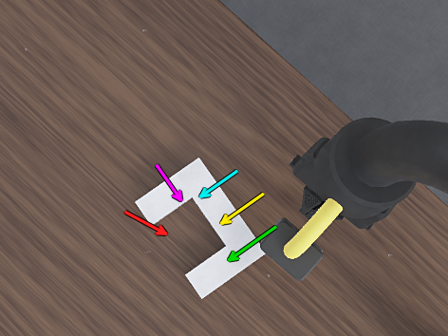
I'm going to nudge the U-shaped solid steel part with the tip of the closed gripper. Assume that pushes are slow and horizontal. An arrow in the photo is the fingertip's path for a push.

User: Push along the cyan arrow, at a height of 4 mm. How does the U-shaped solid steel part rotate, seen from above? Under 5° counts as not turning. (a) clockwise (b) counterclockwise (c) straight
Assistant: b
